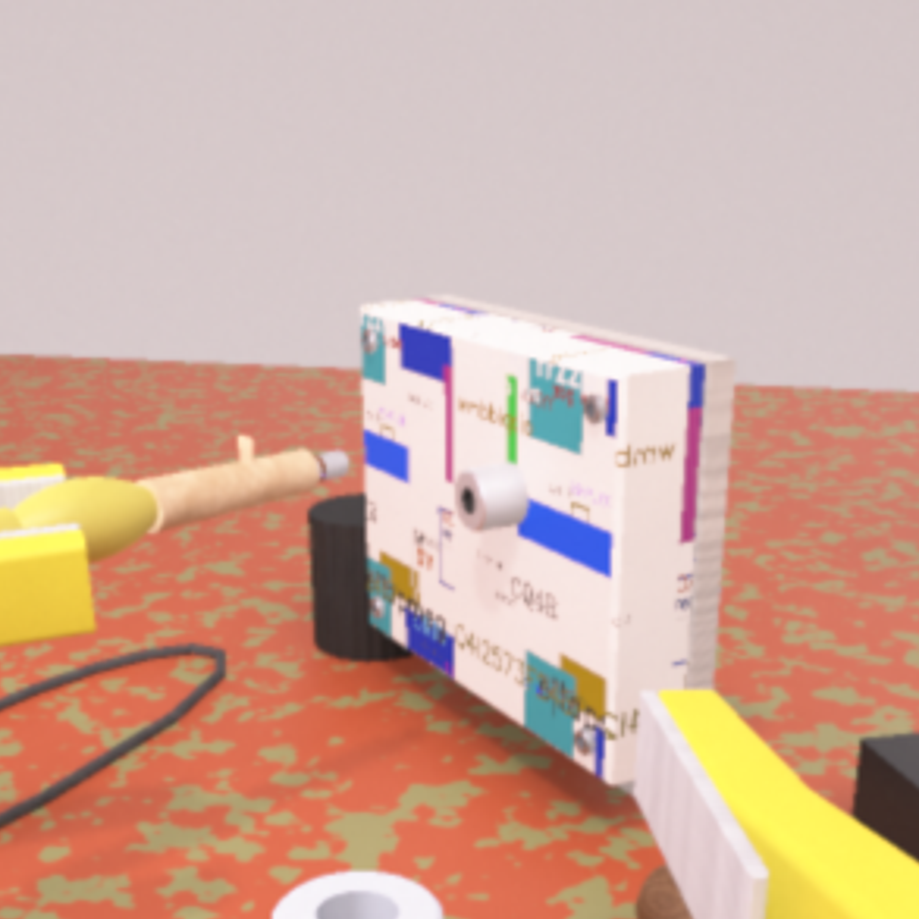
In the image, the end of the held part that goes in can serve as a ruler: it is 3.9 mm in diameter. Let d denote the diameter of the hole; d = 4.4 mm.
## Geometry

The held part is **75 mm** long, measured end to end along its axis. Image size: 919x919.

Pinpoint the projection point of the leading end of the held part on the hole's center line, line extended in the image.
(342, 521)
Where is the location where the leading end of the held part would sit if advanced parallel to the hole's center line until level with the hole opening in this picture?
(468, 444)
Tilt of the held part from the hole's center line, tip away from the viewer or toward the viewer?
away
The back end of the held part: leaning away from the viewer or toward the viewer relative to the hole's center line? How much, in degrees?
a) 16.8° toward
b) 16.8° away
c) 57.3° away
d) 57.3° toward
a
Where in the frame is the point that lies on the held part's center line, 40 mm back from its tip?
(112, 514)
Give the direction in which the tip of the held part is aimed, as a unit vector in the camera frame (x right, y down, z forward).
[0.74, -0.27, 0.62]
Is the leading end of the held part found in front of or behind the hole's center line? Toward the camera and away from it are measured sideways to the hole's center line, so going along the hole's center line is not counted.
in front
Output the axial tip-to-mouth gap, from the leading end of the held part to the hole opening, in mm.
21.6 mm
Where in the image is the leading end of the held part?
(340, 463)
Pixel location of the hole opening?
(468, 501)
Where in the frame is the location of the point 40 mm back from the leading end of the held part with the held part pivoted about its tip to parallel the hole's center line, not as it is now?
(75, 502)
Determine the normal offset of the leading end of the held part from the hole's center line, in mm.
8.9 mm
